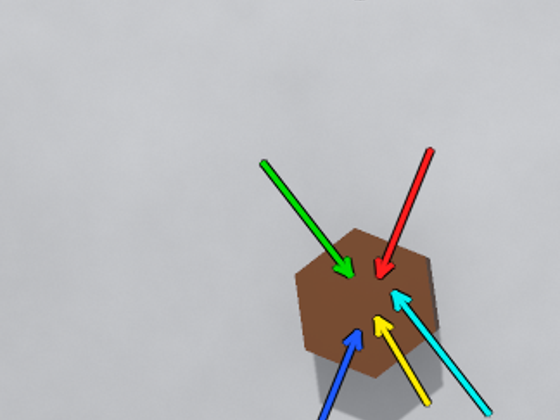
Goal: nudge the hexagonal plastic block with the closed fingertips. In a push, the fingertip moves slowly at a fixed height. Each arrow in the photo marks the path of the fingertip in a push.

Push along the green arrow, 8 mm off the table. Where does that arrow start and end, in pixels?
From [263, 163] to [350, 274]

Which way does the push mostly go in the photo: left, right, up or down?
down

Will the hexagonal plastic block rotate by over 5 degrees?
No
